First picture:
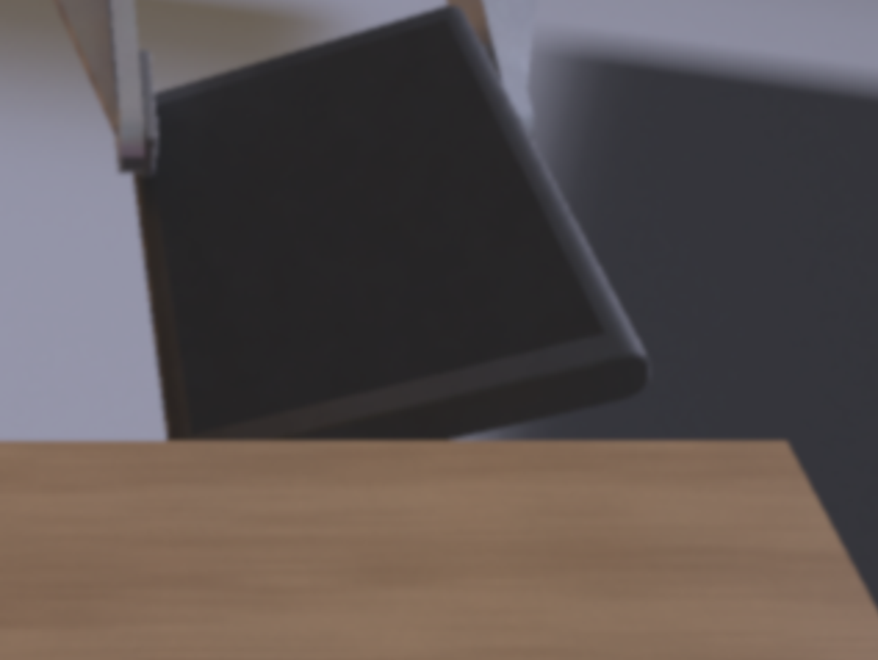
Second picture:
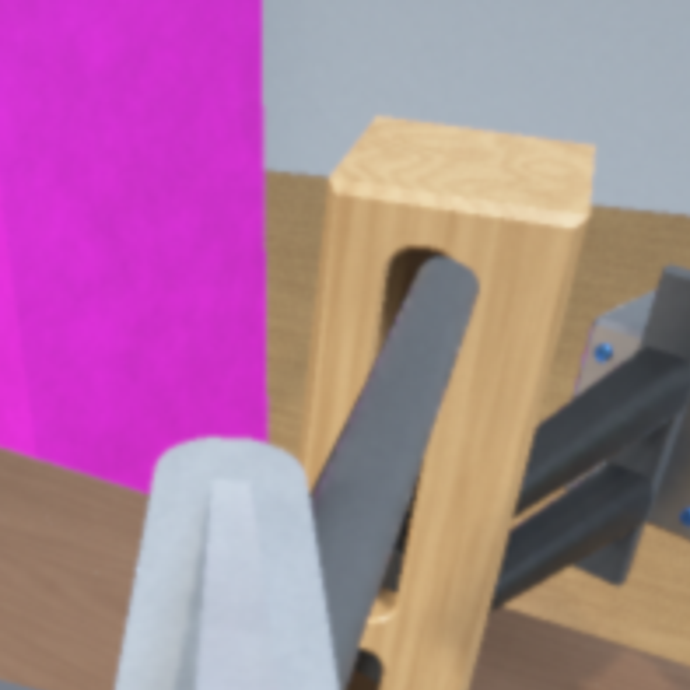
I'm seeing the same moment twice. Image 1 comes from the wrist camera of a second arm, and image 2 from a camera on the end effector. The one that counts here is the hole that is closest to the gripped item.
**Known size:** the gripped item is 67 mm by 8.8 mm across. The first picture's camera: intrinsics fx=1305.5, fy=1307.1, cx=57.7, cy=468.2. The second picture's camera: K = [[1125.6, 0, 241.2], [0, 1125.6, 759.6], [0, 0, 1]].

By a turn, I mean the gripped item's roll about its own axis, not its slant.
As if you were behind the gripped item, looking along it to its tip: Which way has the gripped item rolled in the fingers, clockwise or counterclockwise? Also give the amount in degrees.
clockwise, 18°
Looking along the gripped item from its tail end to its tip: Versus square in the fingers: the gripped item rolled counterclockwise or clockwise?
clockwise
